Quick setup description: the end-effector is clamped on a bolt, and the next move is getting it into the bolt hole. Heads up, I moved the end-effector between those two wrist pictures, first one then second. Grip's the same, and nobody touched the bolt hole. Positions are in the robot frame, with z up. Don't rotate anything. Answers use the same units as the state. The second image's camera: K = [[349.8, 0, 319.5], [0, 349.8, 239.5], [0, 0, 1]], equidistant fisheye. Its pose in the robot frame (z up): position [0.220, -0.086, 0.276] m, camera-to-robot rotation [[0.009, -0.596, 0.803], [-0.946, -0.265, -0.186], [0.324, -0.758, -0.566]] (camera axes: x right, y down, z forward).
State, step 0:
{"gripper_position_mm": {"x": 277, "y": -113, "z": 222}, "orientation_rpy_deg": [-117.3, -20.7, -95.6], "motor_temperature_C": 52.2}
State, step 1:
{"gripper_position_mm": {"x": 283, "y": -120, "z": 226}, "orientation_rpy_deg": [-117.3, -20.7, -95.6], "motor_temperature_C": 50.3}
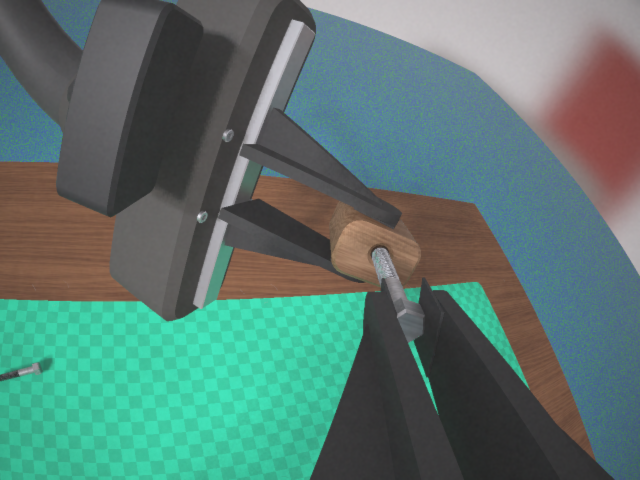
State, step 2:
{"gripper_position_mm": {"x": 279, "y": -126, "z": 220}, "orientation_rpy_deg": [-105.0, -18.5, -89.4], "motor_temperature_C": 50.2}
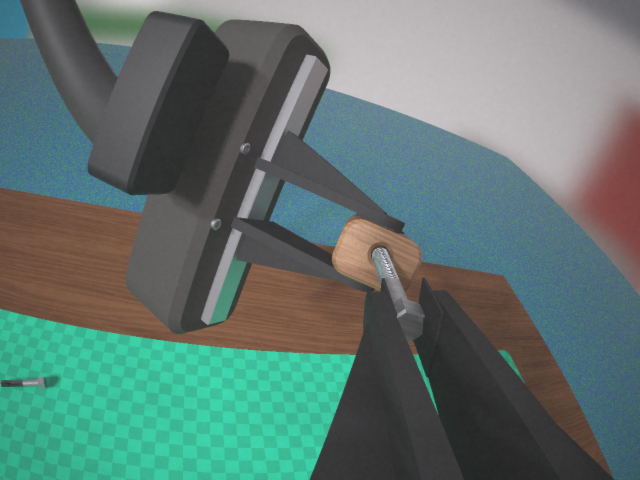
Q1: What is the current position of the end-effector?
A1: {"x": 279, "y": -126, "z": 220}
